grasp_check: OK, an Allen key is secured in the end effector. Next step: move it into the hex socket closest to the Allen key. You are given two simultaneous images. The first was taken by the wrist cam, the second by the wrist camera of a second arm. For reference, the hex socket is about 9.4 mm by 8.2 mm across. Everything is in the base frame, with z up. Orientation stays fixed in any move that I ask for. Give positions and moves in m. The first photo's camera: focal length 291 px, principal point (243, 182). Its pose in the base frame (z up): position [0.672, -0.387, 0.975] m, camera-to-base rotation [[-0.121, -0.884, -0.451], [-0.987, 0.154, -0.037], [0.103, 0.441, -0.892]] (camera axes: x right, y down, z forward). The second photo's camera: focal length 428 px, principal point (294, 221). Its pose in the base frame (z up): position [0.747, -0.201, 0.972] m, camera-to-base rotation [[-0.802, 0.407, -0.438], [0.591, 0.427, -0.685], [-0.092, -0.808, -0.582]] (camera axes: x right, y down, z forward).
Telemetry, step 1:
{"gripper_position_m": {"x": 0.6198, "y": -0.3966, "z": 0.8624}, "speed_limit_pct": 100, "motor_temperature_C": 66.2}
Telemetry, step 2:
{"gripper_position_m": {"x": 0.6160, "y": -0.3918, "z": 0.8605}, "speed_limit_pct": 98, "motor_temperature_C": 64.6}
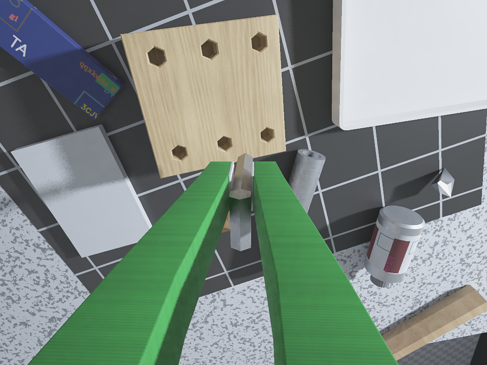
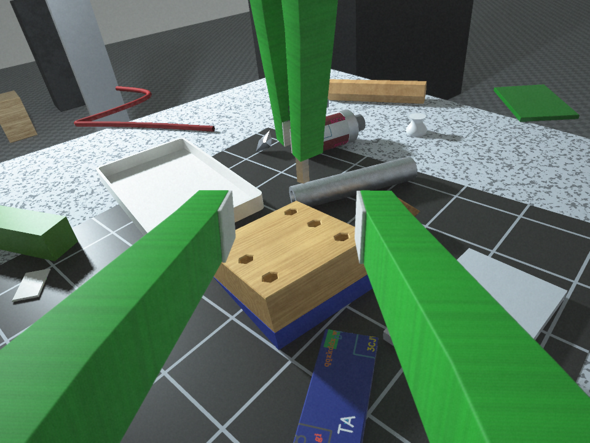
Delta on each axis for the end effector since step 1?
{"x": -0.0038, "y": 0.0048, "z": -0.0019}

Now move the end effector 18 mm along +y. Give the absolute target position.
{"x": 0.6160, "y": -0.3738, "z": 0.8605}

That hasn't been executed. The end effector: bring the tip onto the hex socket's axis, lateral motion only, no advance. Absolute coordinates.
{"x": 0.6170, "y": -0.3869, "z": 0.8613}

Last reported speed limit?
98%
